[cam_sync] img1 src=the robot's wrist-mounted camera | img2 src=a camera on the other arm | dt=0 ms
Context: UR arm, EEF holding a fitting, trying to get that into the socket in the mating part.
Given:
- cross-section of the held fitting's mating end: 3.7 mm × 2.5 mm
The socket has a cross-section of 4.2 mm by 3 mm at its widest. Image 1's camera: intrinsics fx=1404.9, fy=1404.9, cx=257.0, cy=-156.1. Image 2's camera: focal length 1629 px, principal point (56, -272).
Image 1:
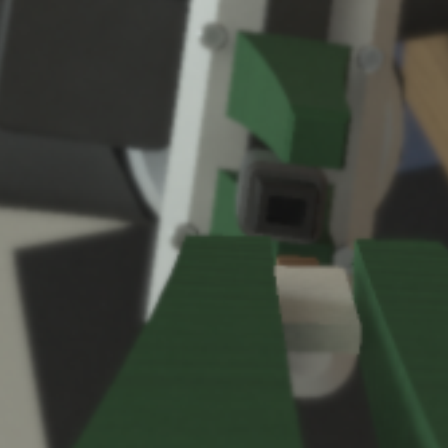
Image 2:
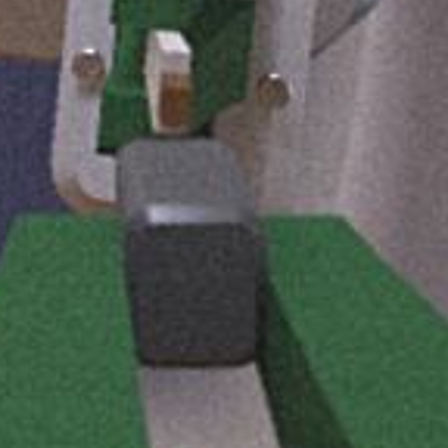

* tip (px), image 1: (296, 270)
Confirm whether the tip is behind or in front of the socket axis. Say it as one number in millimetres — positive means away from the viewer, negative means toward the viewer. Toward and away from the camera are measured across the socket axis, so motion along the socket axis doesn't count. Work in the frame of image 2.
0.7
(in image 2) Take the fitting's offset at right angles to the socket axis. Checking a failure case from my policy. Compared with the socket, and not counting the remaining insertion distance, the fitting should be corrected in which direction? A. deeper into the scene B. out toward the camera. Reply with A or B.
B
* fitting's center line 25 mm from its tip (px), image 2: (159, 51)
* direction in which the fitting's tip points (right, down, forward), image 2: [0.00, 0.00, -1.00]
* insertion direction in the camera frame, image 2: [0.00, 0.00, -1.00]
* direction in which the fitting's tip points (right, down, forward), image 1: [-0.03, 0.13, 0.99]
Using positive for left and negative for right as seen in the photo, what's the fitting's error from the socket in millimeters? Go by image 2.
-2.3 mm
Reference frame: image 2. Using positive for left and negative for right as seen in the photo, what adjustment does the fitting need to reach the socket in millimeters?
+2.3 mm
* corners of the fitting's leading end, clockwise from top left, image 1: (276, 255), (317, 257), (316, 284), (276, 283)
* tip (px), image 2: (177, 107)
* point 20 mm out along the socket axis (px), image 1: (297, 238)
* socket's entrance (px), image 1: (286, 211)
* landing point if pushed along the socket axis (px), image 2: (200, 180)
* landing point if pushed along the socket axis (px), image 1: (284, 233)
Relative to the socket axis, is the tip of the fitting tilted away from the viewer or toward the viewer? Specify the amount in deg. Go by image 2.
0.0°
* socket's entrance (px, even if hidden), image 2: (168, 179)
